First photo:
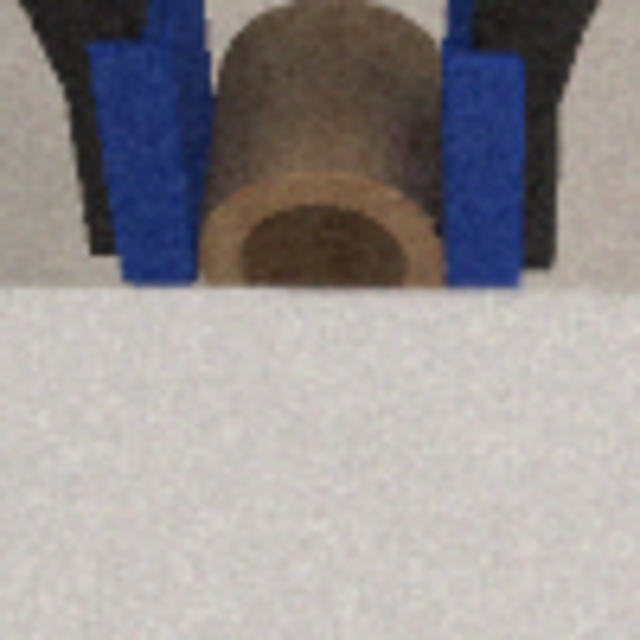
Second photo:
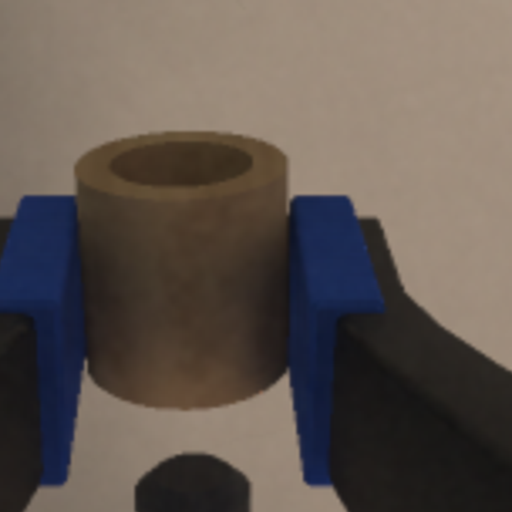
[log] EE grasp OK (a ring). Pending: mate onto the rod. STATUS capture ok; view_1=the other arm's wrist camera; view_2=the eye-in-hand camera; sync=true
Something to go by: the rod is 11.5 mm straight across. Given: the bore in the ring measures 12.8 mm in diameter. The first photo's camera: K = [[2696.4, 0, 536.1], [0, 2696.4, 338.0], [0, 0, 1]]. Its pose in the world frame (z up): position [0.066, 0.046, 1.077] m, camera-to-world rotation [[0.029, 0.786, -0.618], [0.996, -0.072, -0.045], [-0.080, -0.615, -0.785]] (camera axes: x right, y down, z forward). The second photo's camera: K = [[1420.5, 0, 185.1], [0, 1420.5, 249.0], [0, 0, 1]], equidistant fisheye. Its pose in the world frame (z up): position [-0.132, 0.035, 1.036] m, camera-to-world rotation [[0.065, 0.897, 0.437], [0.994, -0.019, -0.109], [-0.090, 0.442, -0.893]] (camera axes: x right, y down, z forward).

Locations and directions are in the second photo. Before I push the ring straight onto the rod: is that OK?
Yes. It's lined up and straight, so push it straight on.
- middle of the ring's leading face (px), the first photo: (322, 264)
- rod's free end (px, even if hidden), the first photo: (313, 383)
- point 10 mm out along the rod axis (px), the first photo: (321, 283)
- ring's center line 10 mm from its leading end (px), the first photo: (329, 171)
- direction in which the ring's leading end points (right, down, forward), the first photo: [0.00, 0.74, -0.67]
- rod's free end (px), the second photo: (192, 472)
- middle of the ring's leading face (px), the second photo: (188, 363)
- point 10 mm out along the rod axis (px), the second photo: (188, 381)
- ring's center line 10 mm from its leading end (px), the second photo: (184, 264)
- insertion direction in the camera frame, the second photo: [0.03, 0.93, 0.38]
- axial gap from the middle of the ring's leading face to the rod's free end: 11.9 mm
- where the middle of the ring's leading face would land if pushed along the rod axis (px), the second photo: (192, 472)
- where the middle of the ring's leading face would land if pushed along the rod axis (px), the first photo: (313, 383)
